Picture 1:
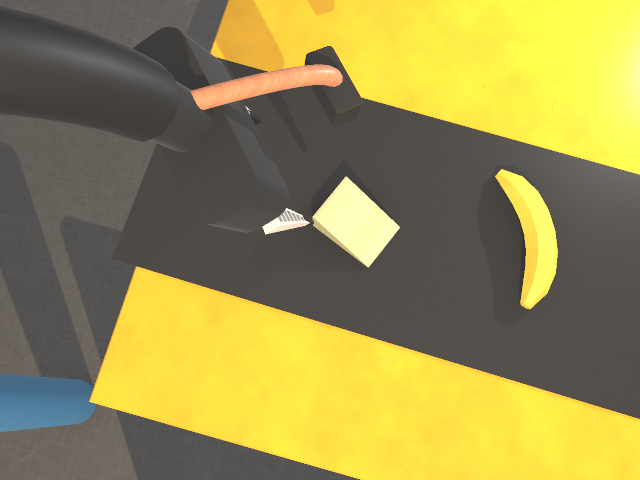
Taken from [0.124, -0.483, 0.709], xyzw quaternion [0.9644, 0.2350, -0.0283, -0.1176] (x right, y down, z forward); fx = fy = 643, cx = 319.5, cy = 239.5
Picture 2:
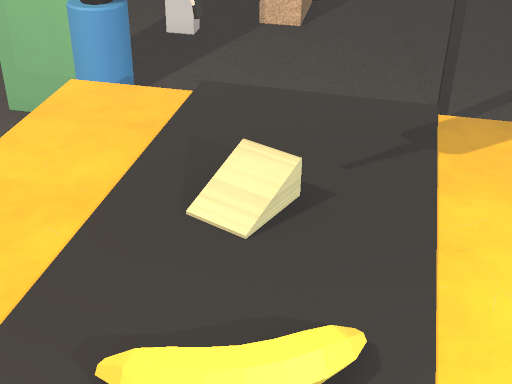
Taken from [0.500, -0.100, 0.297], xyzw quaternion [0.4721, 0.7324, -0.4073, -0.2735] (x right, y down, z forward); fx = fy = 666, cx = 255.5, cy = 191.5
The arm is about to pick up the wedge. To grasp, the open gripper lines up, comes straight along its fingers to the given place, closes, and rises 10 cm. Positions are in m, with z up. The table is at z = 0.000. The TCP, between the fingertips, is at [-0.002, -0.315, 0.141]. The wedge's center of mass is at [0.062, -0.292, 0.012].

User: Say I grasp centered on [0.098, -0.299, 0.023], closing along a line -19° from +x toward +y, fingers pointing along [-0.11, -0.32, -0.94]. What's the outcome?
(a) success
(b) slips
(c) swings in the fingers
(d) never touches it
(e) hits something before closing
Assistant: e
